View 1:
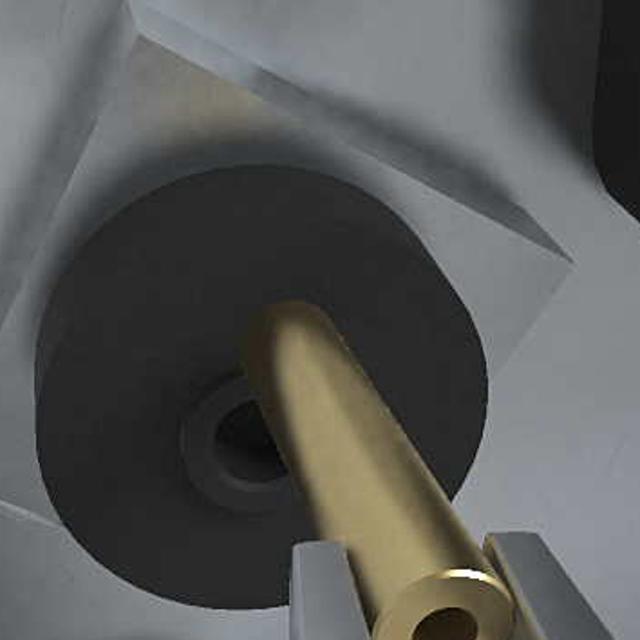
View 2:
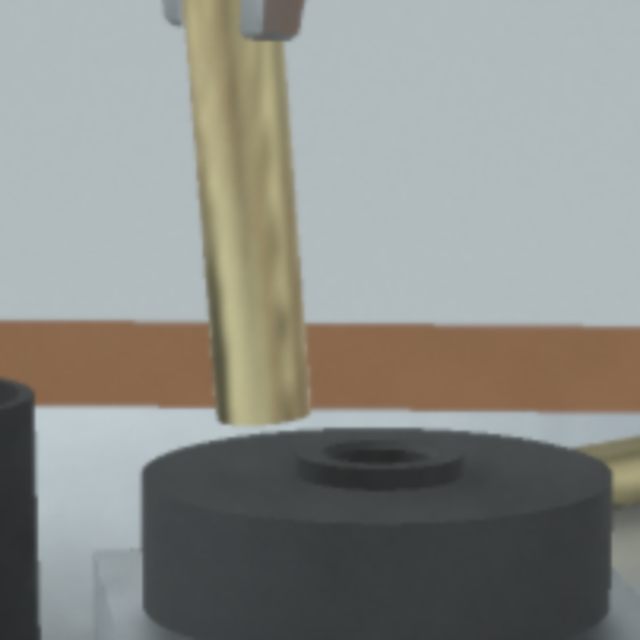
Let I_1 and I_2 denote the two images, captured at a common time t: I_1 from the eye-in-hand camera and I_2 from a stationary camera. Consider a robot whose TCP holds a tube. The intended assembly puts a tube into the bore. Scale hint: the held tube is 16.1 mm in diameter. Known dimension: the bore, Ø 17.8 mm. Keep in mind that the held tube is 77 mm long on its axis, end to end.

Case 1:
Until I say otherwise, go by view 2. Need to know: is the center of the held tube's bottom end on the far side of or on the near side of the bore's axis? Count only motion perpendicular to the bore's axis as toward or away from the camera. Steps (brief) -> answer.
View 2: tip at [263, 416], bore at [380, 451]
View 1: tip at [287, 348], bore at [264, 444]
Let g be the gap along the axis, d the offset away from view 2's camera, and s the offset to the right in view 2
s ≈ -19.9 mm
In view 2 it looks 5.9 mm out along the axis: 0.98 g + 0.2 d = 5.9
In view 1 it looks 8.2 mm across the axis (right is positive): 0.61 d - 0.79 s = 8.2
Solving: g = 8.5 mm, d = -12.3 mm
Answer: Near side
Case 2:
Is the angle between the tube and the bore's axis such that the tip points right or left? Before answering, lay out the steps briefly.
Tip at [263, 416]
50 mm back along its center line: [241, 116]
If it were straight, that would be at [262, 115]
The difference has a component of 21.8 px left
At about 6.07 px/mm, that's 21.8 / 6.07 = 3.6 mm
Its tail end leans asin(3.6 / 50) = 4° that way, so its tip points right
Answer: Right
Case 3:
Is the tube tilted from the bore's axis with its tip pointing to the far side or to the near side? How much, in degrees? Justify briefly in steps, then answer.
If it were straight, the tube would be seen about 79° from end-on
It's seen about 79° from end-on
Its tail end leans 79 - 79 = 0°
Answer: 0°
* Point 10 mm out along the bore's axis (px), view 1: [273, 475]
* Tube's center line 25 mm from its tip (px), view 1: [325, 417]
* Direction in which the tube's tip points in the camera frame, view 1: [-0.15, -0.54, 0.83]
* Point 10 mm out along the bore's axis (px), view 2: [380, 394]
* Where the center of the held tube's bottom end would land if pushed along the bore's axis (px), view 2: [264, 466]
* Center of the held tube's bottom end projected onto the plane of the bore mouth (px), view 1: [278, 324]
